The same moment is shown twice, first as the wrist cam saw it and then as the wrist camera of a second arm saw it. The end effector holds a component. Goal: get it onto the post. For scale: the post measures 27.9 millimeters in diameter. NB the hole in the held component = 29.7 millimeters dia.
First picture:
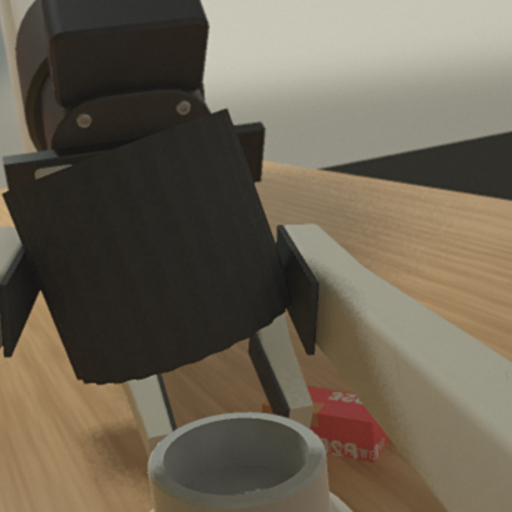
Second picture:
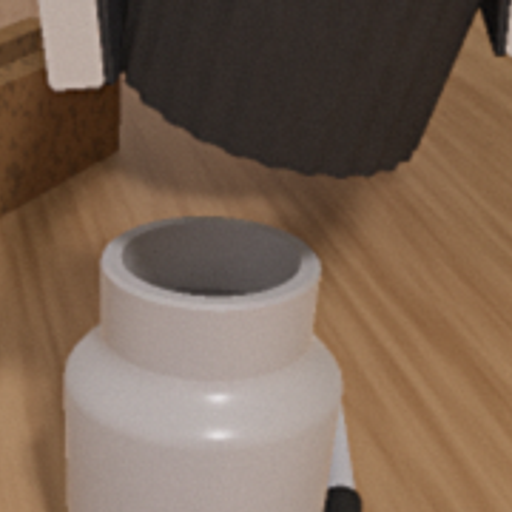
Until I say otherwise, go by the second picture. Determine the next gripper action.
Tilt the component's rear end 13° left and 7° away from the camera, pivoting on its leading end. Move the component 5.4 mm left and 2.8 mm away from the camera. Then slide it straight on.
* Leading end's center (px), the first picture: [183, 331]
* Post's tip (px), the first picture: [235, 452]
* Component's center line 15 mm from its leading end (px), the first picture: [148, 240]
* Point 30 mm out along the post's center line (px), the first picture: [213, 270]
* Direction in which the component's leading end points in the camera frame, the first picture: [0.35, 0.93, 0.13]
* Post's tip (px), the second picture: [211, 257]
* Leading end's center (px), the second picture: [269, 91]
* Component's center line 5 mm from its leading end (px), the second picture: [284, 45]
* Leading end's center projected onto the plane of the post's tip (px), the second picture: [253, 268]
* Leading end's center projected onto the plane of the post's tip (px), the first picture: [199, 449]
